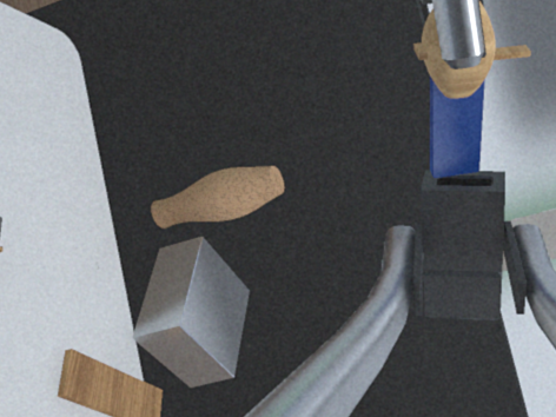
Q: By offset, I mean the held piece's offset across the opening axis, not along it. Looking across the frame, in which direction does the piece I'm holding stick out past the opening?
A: To the left.
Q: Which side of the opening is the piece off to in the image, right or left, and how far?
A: Left, 1.8 mm
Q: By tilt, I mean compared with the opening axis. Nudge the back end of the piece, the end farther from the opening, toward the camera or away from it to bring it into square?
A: Away from it
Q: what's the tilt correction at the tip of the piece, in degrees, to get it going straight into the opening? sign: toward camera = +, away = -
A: +10°
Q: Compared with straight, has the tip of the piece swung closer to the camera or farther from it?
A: farther
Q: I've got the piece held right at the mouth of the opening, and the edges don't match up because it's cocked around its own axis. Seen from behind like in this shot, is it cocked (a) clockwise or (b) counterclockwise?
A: b
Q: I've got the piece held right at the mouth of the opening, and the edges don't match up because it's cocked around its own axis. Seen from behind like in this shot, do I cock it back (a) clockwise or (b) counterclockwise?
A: a
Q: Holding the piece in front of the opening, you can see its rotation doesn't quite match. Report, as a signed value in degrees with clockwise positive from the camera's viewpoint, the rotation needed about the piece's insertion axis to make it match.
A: +18 degrees
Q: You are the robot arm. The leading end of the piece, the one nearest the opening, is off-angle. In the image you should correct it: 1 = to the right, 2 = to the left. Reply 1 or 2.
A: 1
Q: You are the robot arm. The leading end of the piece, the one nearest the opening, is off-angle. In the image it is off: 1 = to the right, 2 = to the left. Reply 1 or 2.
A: 2
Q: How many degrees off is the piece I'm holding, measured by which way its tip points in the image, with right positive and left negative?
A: -2°
